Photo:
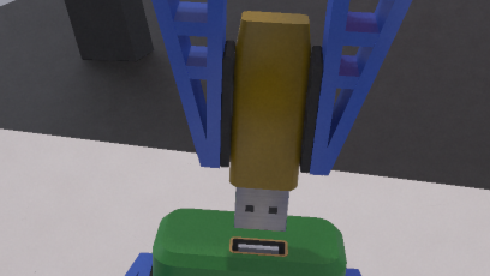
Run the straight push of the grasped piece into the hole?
Yes. It's lined up and straight, so push it straight in.
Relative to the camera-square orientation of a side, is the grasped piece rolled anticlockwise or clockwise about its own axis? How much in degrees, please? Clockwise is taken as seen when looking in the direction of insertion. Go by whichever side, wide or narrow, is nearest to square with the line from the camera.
anticlockwise, 1.0°
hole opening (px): (258, 246)
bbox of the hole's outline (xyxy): [231, 238, 285, 255]
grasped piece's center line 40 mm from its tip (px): (272, 62)
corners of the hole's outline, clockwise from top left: (232, 238), (285, 242), (285, 255), (231, 251)
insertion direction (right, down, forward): [-0.04, 0.91, 0.42]
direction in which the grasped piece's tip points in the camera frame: [-0.04, 0.90, 0.42]
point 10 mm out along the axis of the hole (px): (261, 211)
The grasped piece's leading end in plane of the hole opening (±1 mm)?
no
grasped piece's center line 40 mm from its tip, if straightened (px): (272, 62)
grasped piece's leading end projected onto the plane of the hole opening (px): (258, 246)
